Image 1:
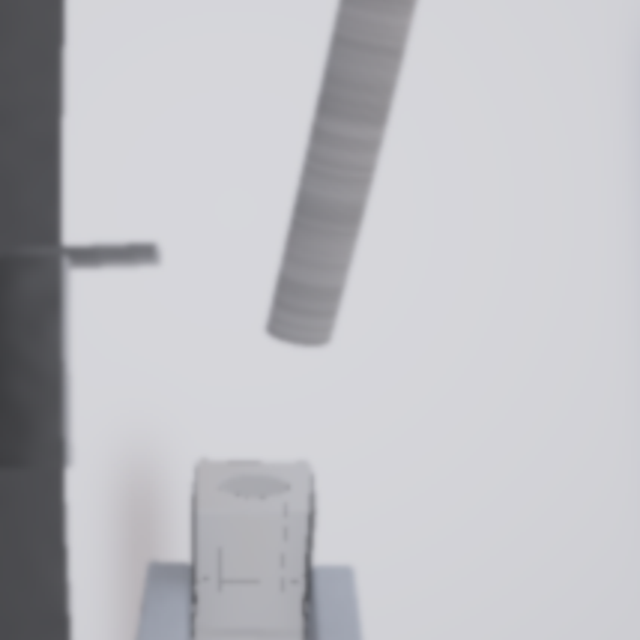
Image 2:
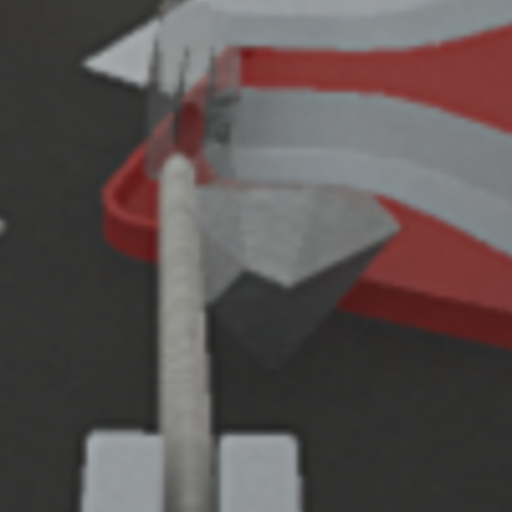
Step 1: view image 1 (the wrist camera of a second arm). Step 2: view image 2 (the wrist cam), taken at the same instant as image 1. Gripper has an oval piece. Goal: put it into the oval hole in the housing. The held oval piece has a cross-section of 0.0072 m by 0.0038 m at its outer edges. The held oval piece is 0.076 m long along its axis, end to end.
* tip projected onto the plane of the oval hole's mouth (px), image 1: [289, 486]
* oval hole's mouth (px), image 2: [189, 131]
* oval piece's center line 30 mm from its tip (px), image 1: [362, 70]
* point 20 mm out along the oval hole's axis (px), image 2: [175, 218]
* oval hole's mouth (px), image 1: [253, 484]
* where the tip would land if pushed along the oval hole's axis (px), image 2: [190, 101]
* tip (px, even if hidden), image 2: [177, 184]
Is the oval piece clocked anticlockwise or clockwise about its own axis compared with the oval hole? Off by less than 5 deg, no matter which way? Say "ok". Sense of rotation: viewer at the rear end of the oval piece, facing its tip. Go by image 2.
ok
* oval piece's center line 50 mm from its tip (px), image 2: [185, 407]
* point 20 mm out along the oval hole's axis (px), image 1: [258, 332]
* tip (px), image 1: [297, 338]
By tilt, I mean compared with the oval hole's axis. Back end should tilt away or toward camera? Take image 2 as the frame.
away
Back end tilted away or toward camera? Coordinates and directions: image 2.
toward
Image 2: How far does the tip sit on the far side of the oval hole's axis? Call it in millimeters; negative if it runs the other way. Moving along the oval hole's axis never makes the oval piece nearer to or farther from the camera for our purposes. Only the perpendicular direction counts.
-4
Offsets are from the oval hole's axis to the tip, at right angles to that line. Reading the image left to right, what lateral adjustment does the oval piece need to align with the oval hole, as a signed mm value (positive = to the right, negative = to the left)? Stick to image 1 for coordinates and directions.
-4 mm
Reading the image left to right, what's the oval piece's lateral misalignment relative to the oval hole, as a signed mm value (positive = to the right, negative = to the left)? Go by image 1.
+4 mm
